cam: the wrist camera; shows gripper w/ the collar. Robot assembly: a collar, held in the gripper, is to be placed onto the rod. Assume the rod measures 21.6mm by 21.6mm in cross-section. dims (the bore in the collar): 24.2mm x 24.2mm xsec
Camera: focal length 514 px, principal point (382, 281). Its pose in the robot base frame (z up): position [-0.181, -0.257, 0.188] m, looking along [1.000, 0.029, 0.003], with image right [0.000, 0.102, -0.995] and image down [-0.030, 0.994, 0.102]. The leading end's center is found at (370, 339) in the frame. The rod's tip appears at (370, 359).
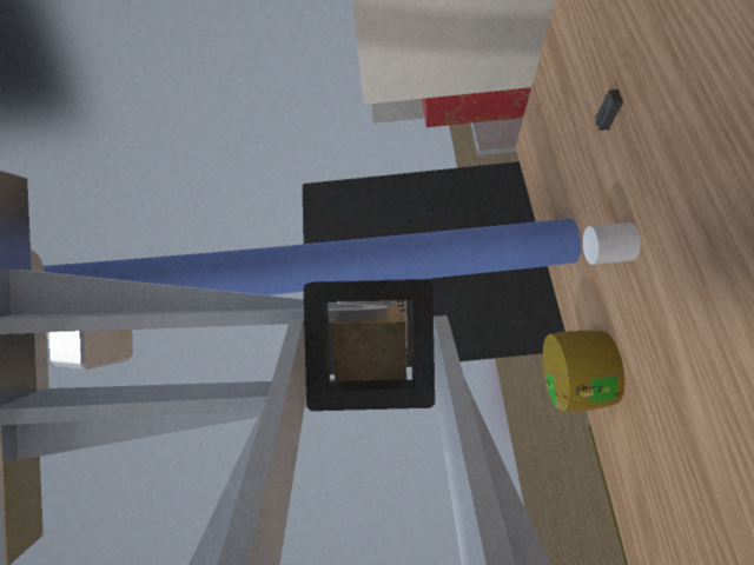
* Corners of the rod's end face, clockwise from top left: (332, 323), (405, 321), (407, 394), (334, 395)
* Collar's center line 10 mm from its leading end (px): (369, 344)
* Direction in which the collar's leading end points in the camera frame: [-0.01, -0.03, 1.00]
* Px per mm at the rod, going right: 3.4

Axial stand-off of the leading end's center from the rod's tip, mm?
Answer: Can't tell exactly when looking along the axis: probably 0 to 15 mm. A side view would help.
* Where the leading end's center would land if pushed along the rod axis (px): (370, 339)
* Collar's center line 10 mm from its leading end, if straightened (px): (369, 344)

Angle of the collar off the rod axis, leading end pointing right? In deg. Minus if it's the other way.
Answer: 0

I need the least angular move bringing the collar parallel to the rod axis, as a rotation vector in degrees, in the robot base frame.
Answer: [0, 0, 0]

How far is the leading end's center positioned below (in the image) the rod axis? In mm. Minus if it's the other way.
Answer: -6

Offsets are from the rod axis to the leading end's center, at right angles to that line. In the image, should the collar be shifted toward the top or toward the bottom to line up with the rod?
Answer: Toward the bottom

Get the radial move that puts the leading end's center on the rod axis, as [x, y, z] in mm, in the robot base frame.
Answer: [0.0, 5.9, 0.6]
